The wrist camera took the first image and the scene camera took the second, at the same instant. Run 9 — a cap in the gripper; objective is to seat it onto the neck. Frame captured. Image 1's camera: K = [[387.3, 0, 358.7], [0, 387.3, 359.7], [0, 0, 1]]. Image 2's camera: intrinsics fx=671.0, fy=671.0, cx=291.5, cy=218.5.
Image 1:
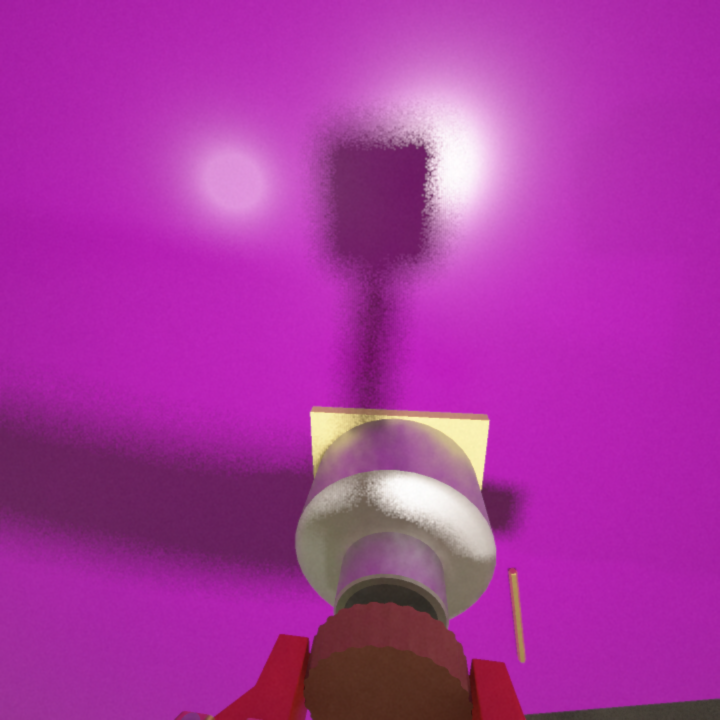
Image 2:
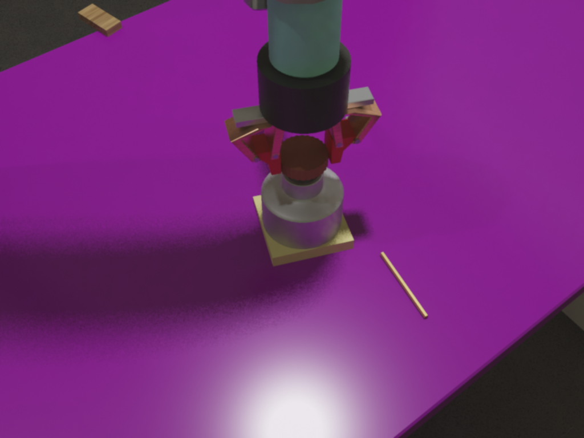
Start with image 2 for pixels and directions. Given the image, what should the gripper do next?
It's lined up and straight, so push it straight on.
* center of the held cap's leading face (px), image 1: (387,659)
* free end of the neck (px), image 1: (390,620)
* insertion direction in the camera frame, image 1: [0.11, -0.33, 0.94]
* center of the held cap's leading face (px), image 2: (302,162)
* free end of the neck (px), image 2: (302,171)
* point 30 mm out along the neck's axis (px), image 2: (302,145)
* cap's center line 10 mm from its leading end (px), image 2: (302,153)
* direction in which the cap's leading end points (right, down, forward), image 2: [0.01, 0.64, 0.76]
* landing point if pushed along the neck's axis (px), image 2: (302,171)
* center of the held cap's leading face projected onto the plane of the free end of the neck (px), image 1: (389,620)

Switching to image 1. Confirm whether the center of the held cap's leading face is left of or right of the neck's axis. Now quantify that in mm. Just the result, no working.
left, 0.2 mm
